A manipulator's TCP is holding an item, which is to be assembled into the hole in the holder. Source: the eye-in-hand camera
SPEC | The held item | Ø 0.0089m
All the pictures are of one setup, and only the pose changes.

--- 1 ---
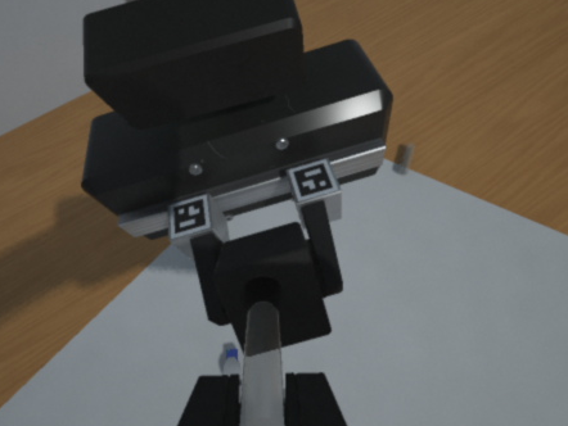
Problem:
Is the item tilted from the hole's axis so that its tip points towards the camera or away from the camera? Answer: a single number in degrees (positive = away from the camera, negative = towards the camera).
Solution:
0

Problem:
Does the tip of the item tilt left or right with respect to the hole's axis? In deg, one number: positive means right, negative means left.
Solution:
0

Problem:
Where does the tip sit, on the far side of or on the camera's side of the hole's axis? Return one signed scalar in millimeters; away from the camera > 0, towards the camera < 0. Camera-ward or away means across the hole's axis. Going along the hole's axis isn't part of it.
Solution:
+1.6
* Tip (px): (263, 313)

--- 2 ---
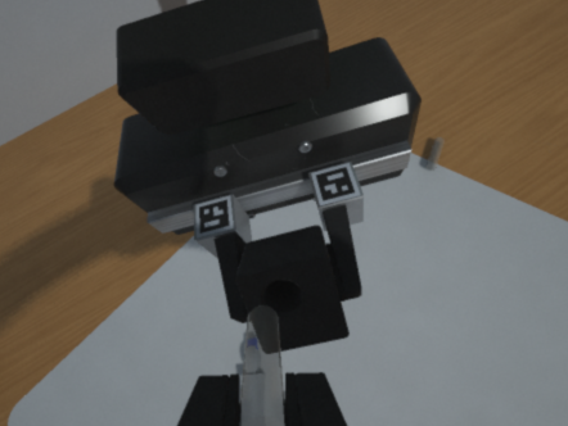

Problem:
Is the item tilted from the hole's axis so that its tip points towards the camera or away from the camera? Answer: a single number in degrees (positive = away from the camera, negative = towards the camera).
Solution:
+5

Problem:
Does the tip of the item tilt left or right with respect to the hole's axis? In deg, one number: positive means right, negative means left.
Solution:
-4
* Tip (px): (262, 317)
